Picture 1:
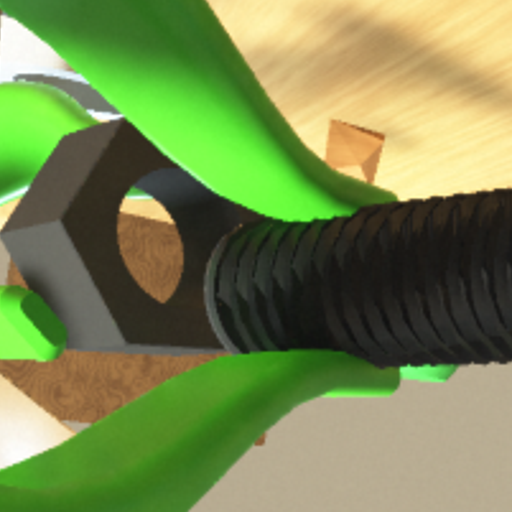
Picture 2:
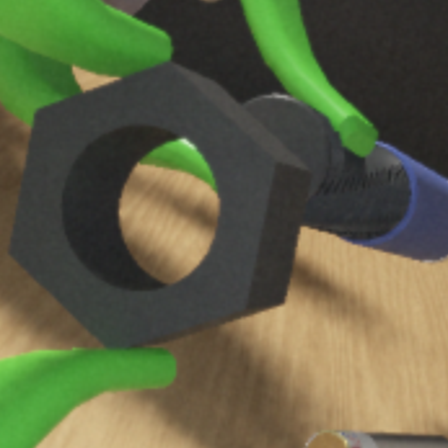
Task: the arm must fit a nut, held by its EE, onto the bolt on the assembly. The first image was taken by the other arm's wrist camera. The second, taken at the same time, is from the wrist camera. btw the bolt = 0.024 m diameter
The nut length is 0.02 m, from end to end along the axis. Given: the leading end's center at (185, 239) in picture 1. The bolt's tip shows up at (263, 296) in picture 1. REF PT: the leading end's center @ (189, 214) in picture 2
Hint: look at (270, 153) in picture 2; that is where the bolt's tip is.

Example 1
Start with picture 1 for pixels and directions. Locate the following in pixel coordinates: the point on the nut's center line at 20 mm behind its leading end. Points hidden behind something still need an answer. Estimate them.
(123, 250)
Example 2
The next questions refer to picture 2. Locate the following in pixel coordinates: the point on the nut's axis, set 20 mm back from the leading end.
(140, 208)
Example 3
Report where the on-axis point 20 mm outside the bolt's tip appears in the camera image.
(228, 136)
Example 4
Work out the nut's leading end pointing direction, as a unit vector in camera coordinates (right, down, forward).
[0.17, -0.05, 0.98]
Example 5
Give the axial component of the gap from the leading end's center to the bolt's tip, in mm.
28.6 mm
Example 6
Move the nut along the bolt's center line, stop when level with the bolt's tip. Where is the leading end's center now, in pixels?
(255, 229)
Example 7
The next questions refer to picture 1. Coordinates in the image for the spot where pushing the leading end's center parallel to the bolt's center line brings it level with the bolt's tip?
(300, 224)
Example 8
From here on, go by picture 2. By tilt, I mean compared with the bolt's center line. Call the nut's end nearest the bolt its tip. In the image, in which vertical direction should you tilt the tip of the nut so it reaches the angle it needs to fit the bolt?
Down
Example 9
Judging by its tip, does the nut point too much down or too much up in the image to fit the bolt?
up
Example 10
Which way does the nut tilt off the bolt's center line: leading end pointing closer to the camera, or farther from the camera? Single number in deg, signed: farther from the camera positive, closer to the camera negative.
5
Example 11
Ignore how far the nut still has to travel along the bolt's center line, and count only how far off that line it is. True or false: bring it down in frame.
False
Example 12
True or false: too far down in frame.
True
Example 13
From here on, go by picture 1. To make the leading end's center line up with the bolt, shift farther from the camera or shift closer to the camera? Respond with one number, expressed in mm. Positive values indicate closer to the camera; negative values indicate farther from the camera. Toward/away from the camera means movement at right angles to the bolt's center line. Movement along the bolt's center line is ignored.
9.9
